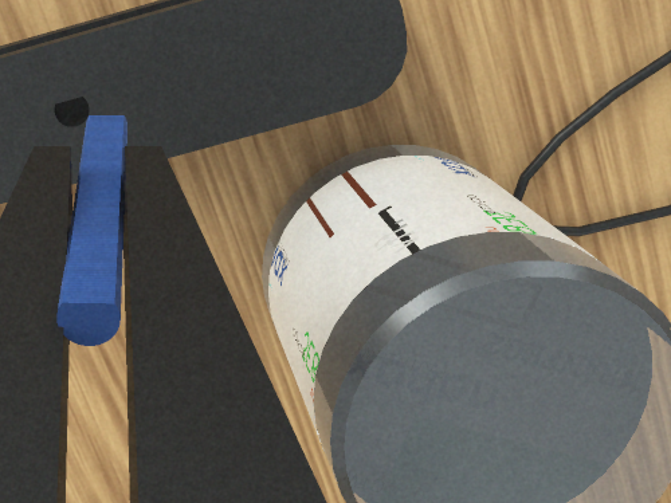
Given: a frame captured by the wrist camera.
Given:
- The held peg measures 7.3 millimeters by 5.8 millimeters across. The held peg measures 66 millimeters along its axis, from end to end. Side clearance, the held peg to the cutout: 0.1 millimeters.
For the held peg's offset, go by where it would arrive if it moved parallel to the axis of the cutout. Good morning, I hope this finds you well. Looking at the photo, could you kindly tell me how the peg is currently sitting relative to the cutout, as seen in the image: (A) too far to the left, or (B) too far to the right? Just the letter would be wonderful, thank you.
B
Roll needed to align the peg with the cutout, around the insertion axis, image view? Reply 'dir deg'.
ccw 16
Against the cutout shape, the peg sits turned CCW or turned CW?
CW
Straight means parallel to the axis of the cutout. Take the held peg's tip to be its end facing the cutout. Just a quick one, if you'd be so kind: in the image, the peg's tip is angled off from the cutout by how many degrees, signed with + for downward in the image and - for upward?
-6°
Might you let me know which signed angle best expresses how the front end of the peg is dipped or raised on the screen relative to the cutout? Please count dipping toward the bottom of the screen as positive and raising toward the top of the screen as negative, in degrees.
-6°
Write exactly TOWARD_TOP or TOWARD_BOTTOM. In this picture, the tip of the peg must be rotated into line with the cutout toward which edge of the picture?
TOWARD_BOTTOM
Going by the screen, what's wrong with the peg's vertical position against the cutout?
It's high
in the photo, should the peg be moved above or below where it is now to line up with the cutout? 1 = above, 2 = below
2
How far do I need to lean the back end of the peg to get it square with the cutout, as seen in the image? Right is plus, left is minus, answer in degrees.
2°
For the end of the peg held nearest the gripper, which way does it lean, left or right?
left
